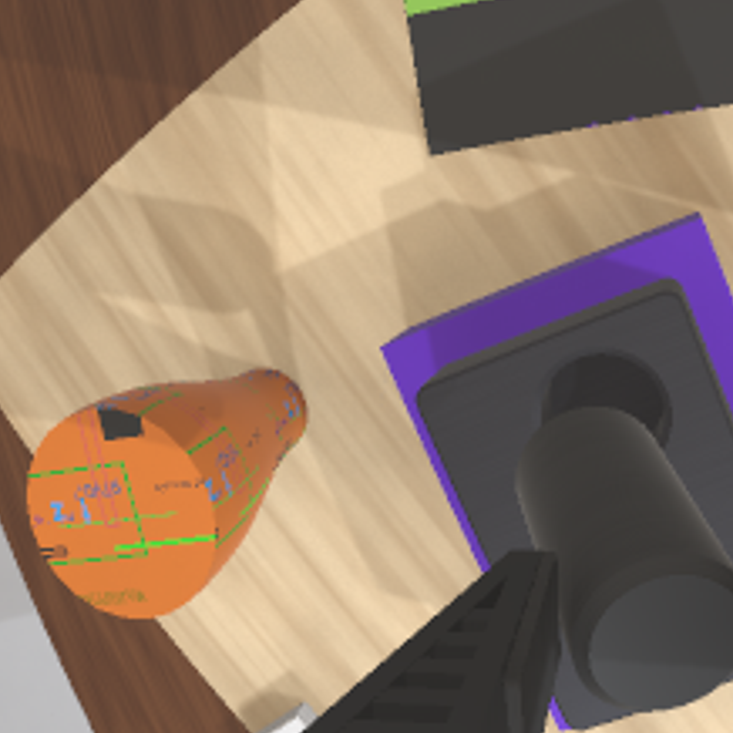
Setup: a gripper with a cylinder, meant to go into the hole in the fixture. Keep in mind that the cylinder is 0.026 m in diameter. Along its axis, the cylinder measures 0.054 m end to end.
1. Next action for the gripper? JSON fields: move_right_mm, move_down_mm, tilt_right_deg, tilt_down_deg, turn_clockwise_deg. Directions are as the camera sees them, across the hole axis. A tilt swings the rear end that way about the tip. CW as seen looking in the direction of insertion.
{"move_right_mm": 0.0, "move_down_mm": -0.1, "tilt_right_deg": -16, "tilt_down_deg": -9, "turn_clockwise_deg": 0}
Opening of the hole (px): x=601, y=416
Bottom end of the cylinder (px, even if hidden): x=587, y=470
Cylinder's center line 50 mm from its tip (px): x=660, y=627
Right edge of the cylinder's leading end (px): x=647, y=462
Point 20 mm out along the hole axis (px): x=594, y=442
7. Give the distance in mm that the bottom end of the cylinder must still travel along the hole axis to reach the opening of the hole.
Can't tell exactly from nearly end-on: about 21 to 45 mm. A look from the side would help.
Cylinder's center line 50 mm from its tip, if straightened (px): x=557, y=580
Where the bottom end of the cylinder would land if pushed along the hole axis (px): x=601, y=417
